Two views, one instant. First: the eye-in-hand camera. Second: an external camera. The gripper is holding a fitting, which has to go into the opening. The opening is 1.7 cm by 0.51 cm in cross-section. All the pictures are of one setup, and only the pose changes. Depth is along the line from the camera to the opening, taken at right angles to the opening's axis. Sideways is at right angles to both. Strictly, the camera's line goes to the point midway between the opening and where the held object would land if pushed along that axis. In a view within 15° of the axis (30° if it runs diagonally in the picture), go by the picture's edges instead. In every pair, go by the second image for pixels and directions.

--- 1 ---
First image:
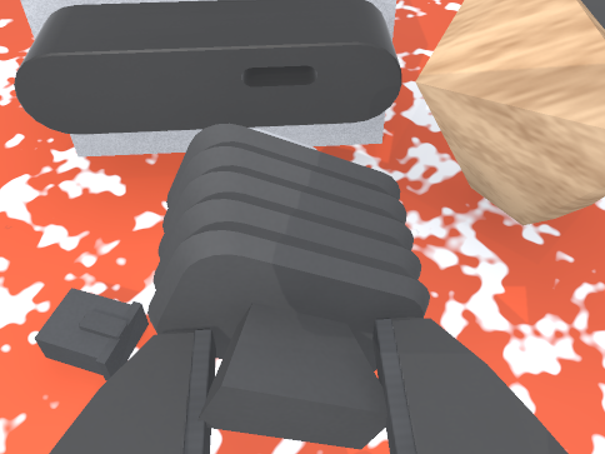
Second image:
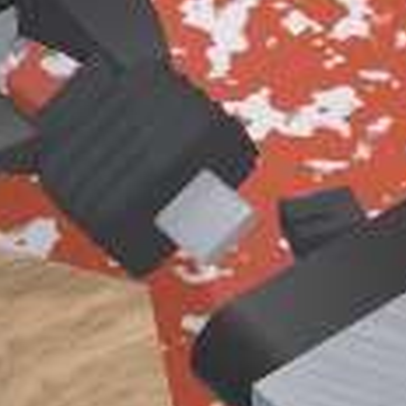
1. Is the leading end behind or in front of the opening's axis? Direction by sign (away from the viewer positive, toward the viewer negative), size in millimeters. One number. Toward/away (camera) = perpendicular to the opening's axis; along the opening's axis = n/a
1.9
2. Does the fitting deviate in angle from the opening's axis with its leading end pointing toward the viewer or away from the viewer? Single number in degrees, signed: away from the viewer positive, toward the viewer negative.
2
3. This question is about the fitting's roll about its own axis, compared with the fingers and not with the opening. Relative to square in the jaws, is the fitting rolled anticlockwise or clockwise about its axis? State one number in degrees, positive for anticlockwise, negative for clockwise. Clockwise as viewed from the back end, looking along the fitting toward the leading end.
-26
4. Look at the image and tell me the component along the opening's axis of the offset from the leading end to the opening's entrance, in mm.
21.3 mm

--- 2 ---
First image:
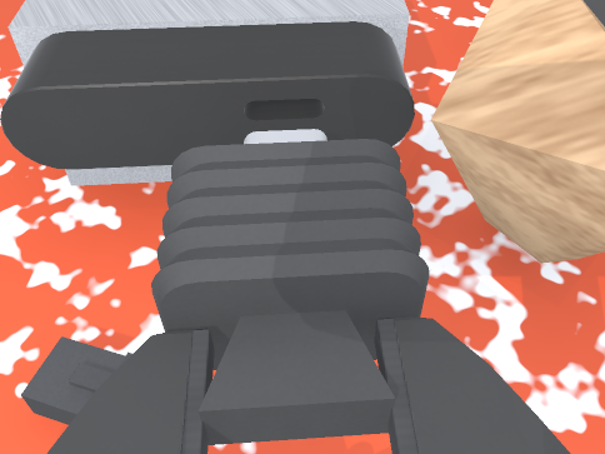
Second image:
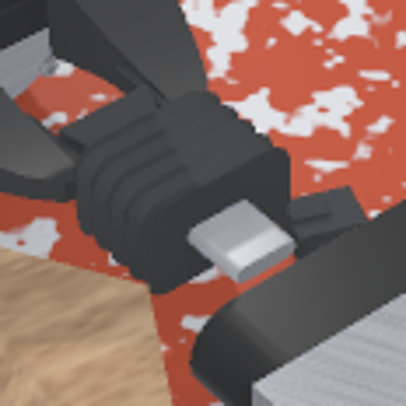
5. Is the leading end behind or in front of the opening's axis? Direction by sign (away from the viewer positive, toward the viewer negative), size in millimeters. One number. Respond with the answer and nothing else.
0.0
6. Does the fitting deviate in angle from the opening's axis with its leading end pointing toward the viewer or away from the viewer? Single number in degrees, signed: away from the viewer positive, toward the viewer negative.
0
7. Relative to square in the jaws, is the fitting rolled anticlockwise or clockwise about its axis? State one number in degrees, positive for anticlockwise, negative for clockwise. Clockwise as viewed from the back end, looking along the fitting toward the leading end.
0
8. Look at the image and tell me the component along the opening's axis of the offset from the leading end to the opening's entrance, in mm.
9.5 mm
